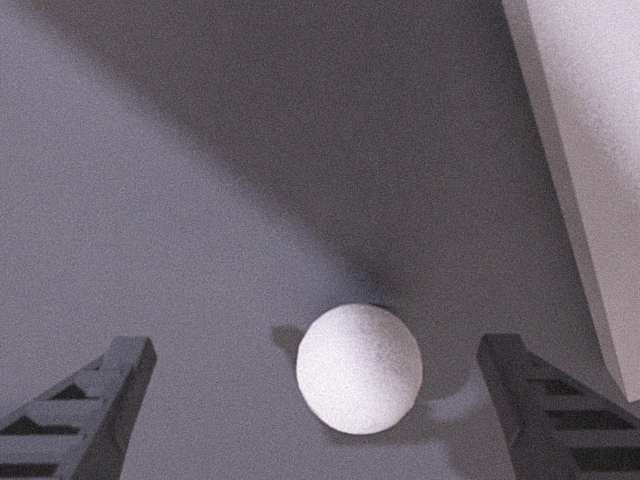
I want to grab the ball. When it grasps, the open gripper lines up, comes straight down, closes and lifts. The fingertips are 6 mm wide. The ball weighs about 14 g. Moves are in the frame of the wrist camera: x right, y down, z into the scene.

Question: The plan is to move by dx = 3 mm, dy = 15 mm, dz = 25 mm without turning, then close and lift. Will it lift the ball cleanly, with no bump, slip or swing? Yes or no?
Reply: Yes

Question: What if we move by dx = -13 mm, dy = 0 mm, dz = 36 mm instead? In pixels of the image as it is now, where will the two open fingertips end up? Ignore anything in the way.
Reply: [157, 319] and [395, 317]
